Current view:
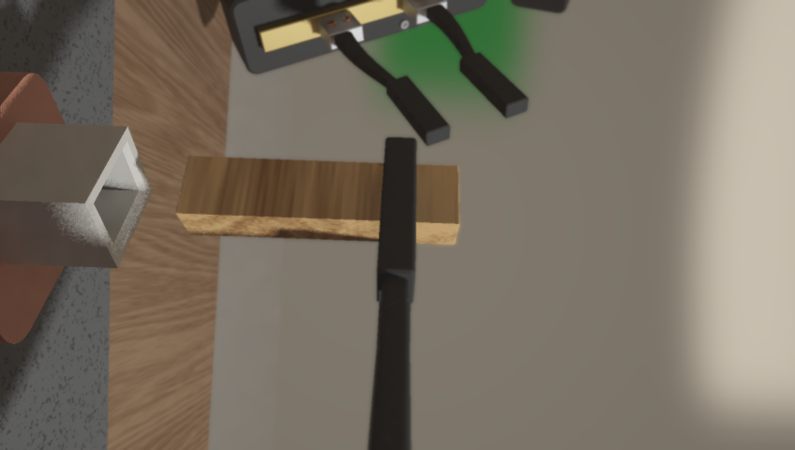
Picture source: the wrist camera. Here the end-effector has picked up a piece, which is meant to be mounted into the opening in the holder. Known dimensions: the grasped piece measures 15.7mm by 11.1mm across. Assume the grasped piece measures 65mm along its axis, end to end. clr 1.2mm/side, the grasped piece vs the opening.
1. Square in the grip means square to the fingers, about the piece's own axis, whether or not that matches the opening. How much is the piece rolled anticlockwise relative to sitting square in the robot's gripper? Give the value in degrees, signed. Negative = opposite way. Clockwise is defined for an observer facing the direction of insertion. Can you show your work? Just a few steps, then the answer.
Across its tip, its midline runs from x=182, y=224 to x=195, y=168
Square in the fingers, that would run from x=179, y=218 to x=197, y=173
So it's rolled about 16° anticlockwise
Final answer: 16
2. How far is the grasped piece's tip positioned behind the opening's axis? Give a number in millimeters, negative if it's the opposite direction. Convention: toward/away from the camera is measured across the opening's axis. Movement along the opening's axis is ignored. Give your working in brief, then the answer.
Tip at x=188, y=195, opening at x=122, y=196
Gap along the axis ≈ 12.9 mm
Pushed straight in, it lands at x=135, y=193
Its miss has a component of 12.8 px away from the viewer
Scale that way ≈ 1.92 px/mm
Offset = 12.8 / 1.92 = 6.7 mm
Final answer: 6.7
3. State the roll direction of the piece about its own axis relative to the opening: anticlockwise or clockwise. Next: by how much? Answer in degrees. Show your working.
Across its tip, its midline runs from x=182, y=224 to x=195, y=168
Matched to the opening, that would run from x=179, y=218 to x=197, y=173
So it's rolled about 16° anticlockwise
Final answer: 16 degrees anticlockwise
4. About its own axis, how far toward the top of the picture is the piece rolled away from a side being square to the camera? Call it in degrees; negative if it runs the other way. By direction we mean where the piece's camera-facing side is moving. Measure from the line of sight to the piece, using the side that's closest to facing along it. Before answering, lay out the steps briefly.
Across its tip, its midline runs from x=182, y=224 to x=195, y=168
Square to the camera, that would run from x=188, y=227 to x=189, y=163
So it's rolled about 29° toward the top of the picture
Final answer: 29
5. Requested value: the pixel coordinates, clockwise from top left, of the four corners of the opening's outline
x=127, y=148, x=143, y=191, x=118, y=245, x=97, y=203
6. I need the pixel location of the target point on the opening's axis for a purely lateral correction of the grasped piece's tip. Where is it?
x=178, y=198
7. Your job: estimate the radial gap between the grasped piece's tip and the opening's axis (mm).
6.7
